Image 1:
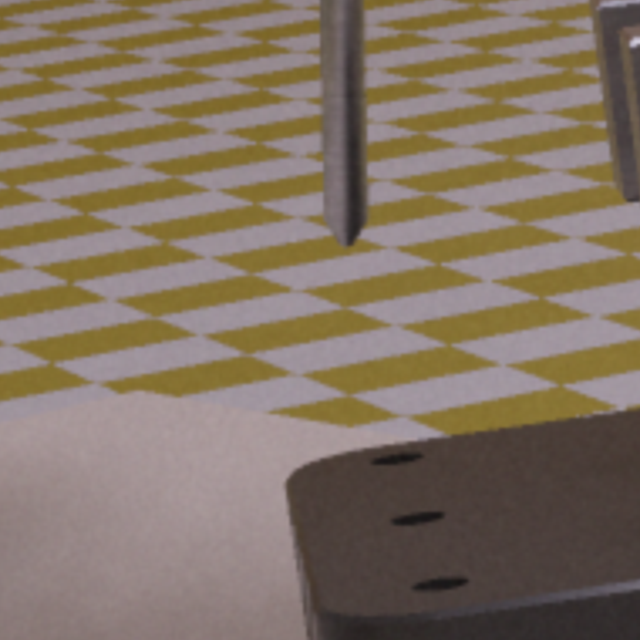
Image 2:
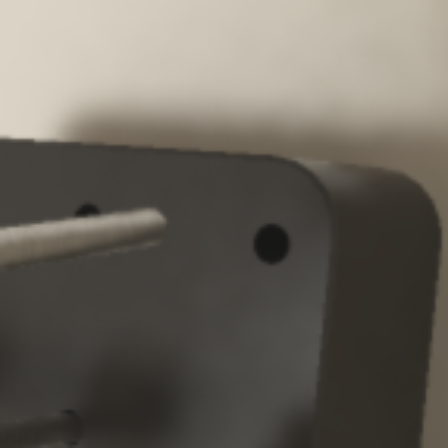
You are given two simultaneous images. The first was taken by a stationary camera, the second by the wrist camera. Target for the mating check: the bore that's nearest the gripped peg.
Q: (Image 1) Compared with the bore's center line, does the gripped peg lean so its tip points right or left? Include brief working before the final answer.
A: Tip at [346, 245]
20 mm back along its center line: [343, 61]
If it were straight, that would be at [319, 61]
The difference has a component of 23.2 px right
At about 9.45 px/mm, that's 23.2 / 9.45 = 2.5 mm
Its back end leans asin(2.5 / 20) = 7° that way, so its tip points left
Final answer: Left

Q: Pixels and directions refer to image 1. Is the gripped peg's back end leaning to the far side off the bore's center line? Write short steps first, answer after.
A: If it were straight, the gripped peg would be seen about 81° from end-on
It's seen about 78° from end-on
Its back end leans 81 - 78 = 3° to the near side, so its tip points to the far side
Final answer: No

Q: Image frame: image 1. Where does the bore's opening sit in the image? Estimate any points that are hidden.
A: [397, 459]

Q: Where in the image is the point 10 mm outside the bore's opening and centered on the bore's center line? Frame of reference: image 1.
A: [384, 369]

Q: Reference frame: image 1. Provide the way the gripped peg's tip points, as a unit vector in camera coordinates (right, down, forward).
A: [-0.02, 0.96, 0.29]

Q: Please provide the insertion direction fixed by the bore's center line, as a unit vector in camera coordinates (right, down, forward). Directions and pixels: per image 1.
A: [0.11, 0.96, 0.26]

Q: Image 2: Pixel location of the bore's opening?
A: [271, 244]

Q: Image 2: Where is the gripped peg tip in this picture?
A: [164, 225]

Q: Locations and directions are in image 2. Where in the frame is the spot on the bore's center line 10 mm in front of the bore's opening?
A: [233, 243]

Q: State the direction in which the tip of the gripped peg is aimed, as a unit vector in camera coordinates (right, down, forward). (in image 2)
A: [0.75, -0.10, 0.66]

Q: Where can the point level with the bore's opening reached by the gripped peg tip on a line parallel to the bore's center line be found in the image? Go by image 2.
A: [263, 228]

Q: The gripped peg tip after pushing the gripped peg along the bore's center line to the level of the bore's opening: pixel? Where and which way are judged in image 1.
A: [379, 464]

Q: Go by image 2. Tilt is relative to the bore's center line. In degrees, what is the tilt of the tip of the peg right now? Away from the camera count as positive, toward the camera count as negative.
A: -4°

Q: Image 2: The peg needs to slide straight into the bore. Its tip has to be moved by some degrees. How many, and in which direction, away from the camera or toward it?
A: 4 degrees, away from the camera.

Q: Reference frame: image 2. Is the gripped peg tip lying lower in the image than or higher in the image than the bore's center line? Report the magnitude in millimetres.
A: Higher, 2.2 mm
